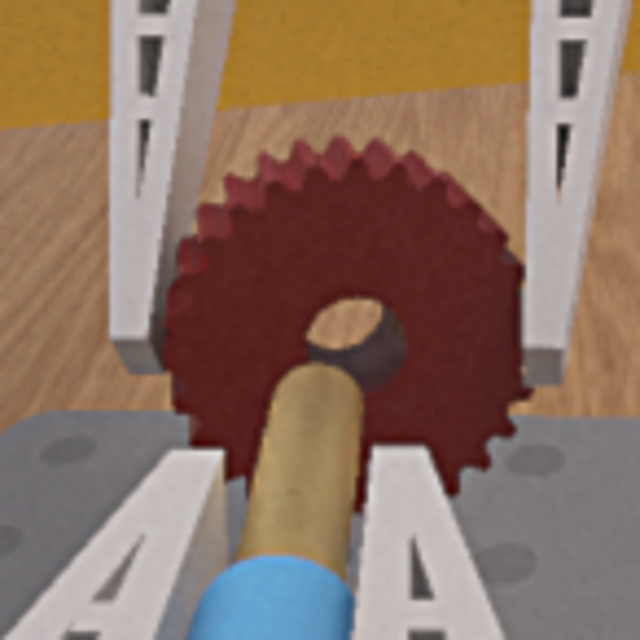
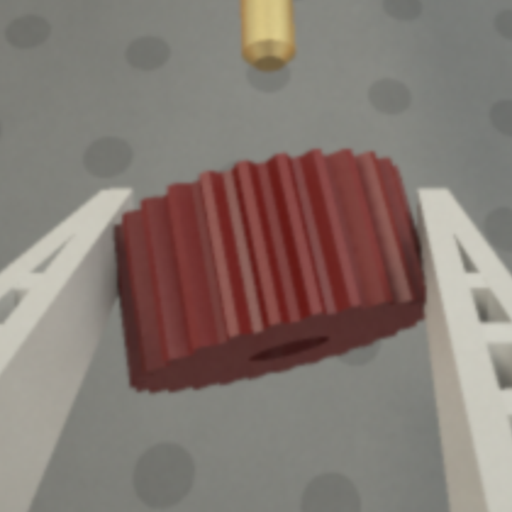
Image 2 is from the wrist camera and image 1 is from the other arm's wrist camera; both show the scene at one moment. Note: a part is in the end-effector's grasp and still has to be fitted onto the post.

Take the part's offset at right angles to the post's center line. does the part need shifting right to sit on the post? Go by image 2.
yes
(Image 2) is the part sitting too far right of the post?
no
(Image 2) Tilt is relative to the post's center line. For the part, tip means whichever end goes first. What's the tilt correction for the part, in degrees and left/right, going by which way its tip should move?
10° right
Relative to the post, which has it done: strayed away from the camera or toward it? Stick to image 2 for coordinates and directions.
away
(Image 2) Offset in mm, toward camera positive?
-3.4 mm
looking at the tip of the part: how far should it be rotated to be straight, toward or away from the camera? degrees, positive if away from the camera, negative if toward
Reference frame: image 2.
+4°
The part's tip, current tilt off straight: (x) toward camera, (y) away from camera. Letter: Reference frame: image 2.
x
